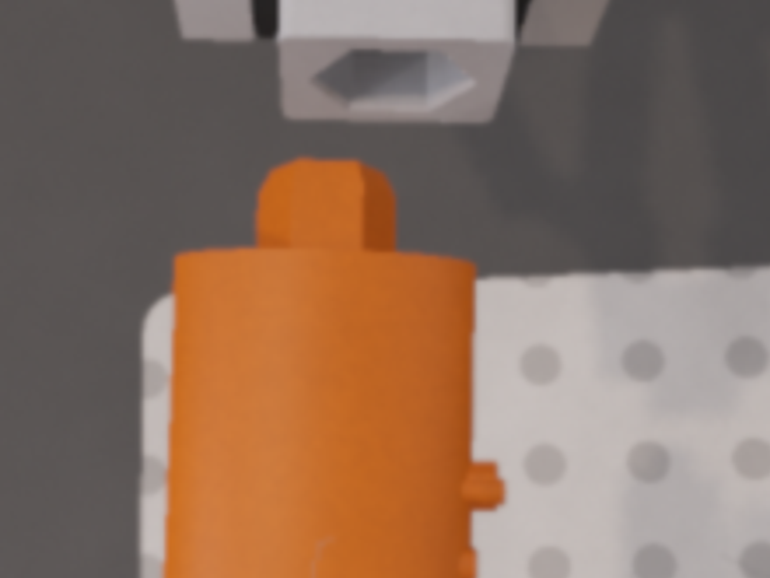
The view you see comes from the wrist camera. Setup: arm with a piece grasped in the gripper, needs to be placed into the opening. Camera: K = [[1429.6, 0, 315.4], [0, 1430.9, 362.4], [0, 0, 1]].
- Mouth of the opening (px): (392, 82)
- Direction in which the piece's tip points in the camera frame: [0.03, -0.99, 0.10]

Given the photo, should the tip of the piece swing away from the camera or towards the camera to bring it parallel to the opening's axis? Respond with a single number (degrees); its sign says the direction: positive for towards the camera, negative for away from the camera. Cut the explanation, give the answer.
-7

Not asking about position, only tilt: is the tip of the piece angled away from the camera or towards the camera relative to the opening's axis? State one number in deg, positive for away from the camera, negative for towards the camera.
-7
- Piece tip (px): (327, 172)

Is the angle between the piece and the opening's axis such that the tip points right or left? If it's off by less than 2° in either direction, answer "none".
none

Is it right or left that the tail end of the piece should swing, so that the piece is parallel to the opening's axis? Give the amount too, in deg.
Right, 1°
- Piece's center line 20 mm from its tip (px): (319, 487)
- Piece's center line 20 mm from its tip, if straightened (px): (321, 484)
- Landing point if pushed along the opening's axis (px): (329, 84)
